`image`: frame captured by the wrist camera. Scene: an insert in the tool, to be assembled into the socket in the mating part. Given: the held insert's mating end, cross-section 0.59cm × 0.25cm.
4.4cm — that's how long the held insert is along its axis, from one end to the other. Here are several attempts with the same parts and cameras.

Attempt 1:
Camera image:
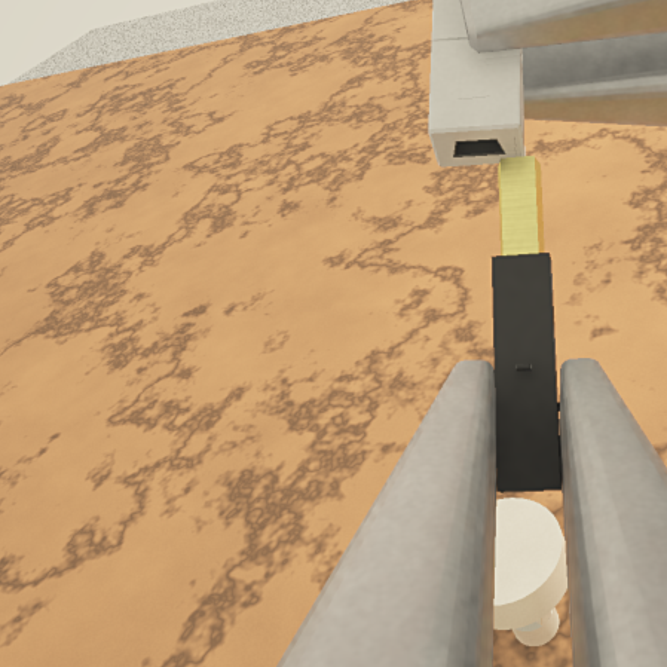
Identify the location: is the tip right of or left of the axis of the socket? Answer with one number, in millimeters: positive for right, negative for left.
+5.5
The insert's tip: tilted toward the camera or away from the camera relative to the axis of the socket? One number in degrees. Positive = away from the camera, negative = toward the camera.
-9
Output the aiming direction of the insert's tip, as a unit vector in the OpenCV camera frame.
[-0.03, -0.96, 0.27]

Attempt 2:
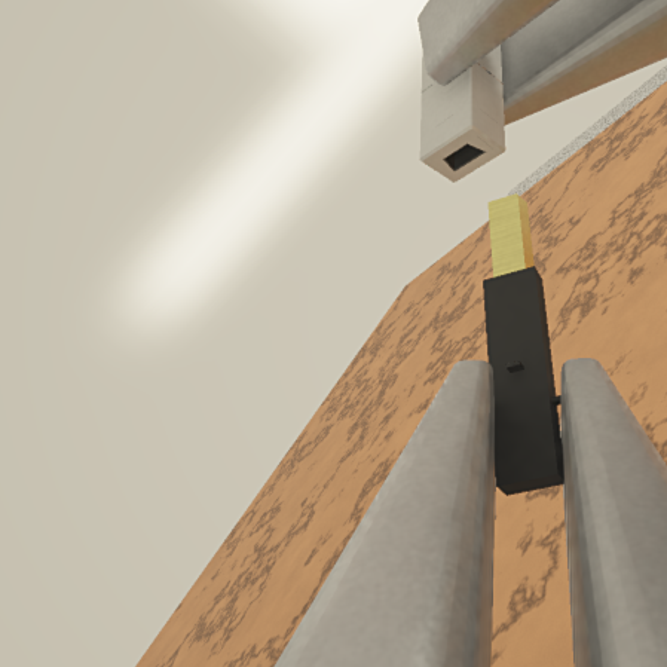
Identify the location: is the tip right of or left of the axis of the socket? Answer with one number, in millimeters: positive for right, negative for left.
+6.5
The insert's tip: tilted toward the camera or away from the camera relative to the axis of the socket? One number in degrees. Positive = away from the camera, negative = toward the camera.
+3
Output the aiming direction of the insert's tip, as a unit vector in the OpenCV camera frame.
[-0.07, -0.83, 0.55]

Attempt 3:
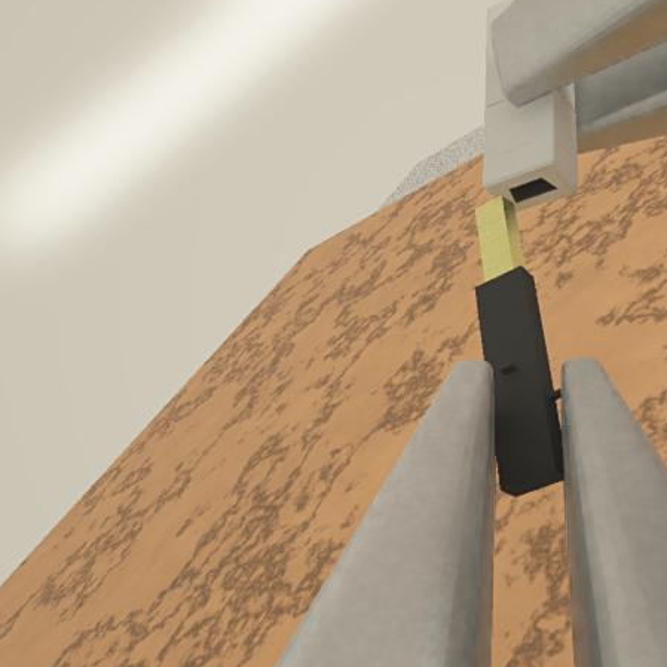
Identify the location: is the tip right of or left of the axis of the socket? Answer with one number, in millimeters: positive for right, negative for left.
-5.7
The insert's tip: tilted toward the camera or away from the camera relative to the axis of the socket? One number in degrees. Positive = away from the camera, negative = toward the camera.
+6
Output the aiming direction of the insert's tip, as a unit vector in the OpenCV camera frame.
[-0.13, -0.82, 0.56]

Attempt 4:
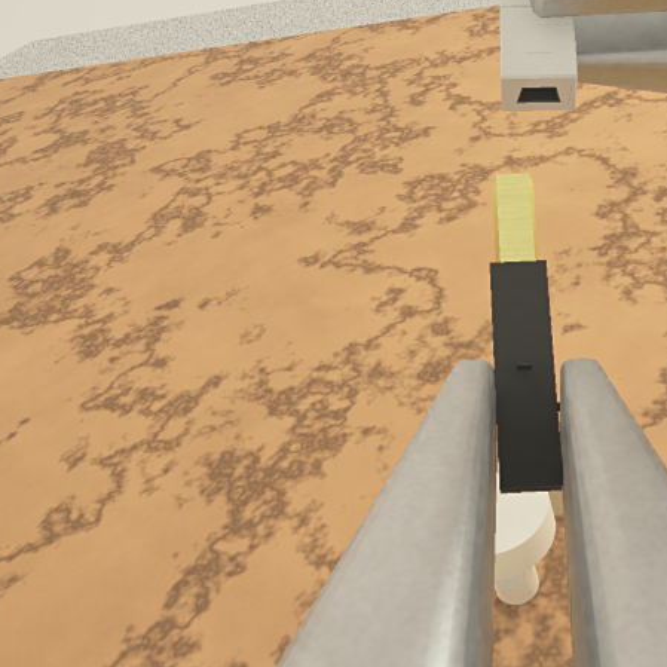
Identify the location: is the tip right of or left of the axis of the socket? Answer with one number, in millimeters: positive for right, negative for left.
-4.4
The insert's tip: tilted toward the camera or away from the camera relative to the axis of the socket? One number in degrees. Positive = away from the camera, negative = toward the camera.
-3
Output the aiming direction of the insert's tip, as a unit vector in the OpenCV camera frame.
[-0.05, -0.91, 0.41]

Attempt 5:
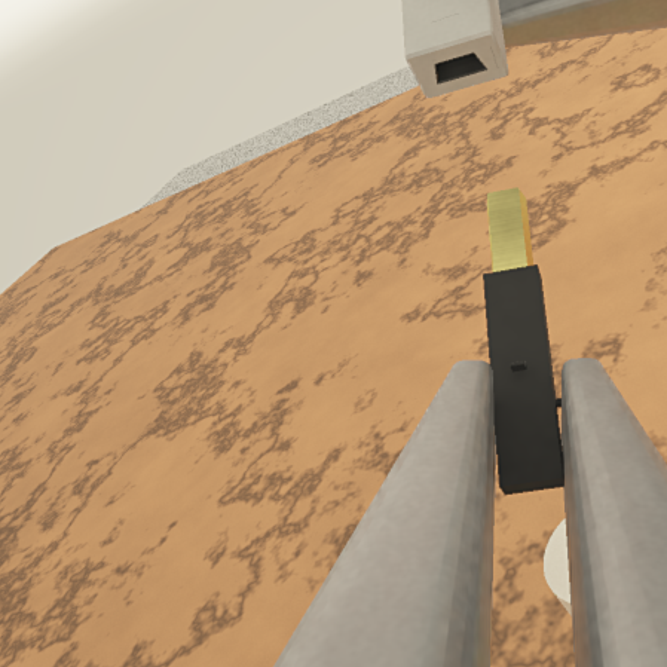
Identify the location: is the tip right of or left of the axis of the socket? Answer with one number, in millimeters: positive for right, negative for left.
+4.3
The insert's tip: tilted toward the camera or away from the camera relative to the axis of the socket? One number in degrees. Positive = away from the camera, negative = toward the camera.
+1
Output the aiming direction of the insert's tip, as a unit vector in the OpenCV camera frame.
[-0.08, -0.86, 0.51]

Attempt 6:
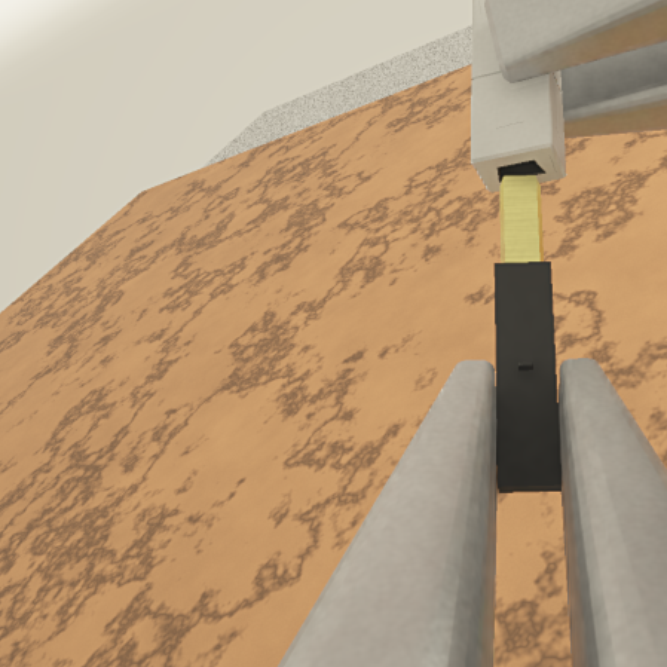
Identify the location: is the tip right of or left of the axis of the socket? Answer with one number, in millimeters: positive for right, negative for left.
+0.1
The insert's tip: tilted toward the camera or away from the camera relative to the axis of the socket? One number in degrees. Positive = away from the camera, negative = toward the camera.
-2
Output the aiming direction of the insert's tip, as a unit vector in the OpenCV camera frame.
[-0.02, -0.91, 0.42]

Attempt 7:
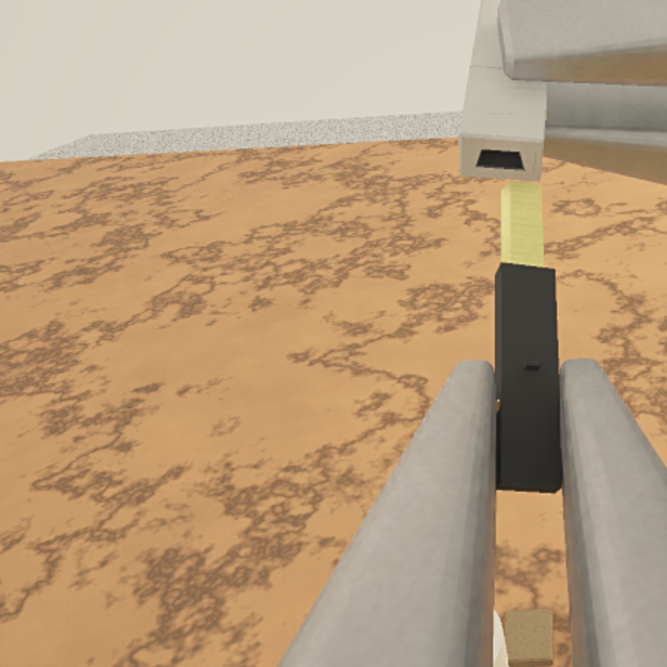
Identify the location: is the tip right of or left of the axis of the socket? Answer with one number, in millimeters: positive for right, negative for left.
+3.7
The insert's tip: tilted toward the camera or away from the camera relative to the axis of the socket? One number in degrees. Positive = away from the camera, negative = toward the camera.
-8
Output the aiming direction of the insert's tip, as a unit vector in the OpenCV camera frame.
[-0.01, -0.88, 0.47]

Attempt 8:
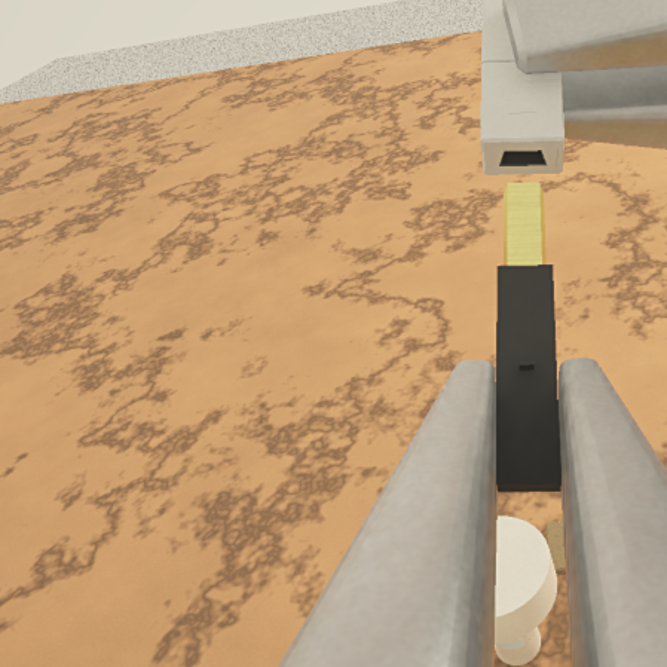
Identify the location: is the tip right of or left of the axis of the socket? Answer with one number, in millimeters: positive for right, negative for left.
0.0
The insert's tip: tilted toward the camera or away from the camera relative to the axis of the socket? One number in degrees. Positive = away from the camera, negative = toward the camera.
0
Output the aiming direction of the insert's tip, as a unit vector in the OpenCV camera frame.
[-0.01, -0.88, 0.47]
